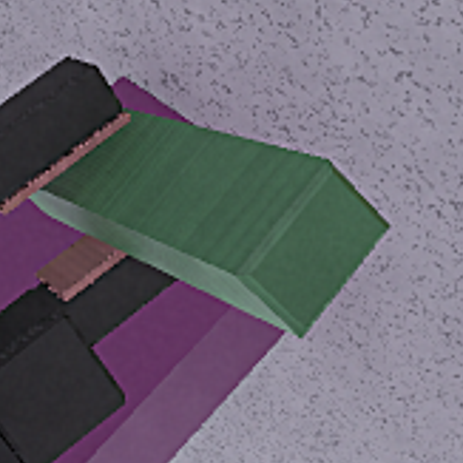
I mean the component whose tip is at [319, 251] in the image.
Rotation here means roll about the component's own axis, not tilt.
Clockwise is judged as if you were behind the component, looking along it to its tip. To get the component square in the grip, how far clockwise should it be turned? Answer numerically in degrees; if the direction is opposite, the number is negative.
-13.1
